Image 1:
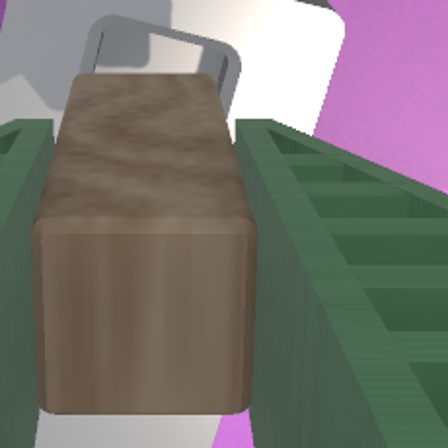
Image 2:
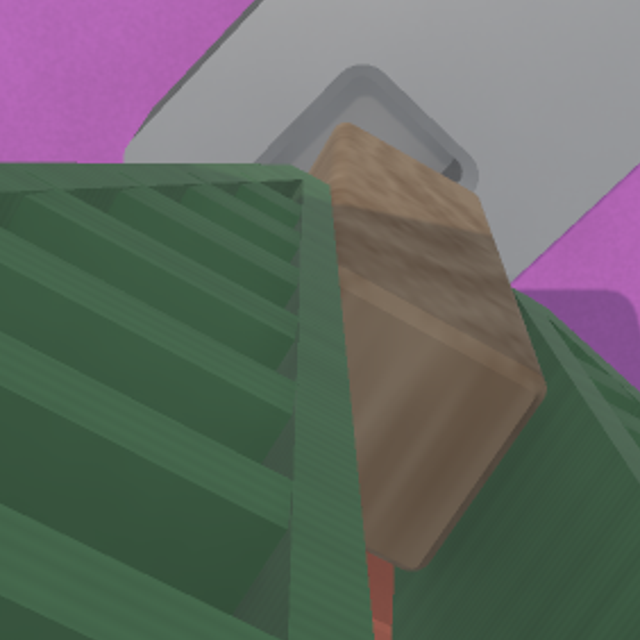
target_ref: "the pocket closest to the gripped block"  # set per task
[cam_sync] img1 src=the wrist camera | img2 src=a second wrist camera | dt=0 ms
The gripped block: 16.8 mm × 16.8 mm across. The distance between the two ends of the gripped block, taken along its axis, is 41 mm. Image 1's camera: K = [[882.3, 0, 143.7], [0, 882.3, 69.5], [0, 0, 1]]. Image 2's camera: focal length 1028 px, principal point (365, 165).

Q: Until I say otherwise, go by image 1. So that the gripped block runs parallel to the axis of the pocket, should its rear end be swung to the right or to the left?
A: left

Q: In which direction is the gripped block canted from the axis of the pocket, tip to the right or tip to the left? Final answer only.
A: left

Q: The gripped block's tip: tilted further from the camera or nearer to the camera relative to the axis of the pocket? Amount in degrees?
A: 0 degrees

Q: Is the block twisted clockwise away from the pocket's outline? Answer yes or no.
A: No

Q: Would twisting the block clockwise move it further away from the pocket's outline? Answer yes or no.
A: No
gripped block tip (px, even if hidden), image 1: (144, 138)
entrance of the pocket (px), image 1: (151, 101)
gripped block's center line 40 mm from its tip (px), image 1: (144, 316)
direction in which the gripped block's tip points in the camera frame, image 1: [0.00, -0.27, 0.96]
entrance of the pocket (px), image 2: (363, 178)
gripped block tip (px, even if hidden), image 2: (371, 225)
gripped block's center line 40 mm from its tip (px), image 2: (374, 422)
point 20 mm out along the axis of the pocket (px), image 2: (371, 239)
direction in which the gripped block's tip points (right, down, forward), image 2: [0.00, -0.27, 0.96]
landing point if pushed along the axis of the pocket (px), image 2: (365, 180)
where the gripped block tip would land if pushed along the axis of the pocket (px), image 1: (149, 101)
